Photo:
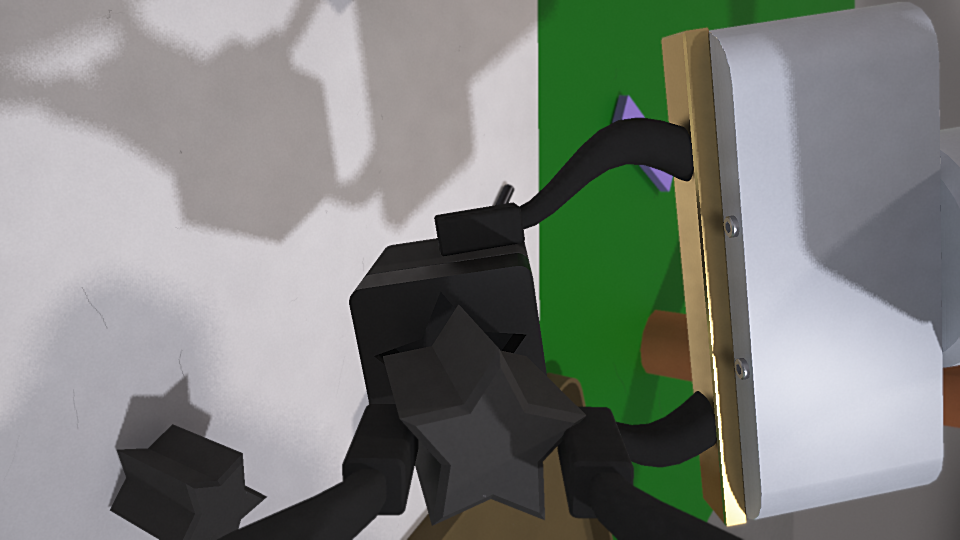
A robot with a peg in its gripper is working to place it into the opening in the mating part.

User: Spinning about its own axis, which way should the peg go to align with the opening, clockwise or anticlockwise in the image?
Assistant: It should go anticlockwise.
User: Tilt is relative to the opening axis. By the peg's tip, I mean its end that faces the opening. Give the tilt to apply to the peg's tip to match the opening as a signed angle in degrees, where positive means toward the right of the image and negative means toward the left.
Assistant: +12°
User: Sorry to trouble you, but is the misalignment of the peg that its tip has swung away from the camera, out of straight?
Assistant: Yes
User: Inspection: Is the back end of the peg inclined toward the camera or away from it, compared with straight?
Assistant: The back end is inclined 6° toward the camera.
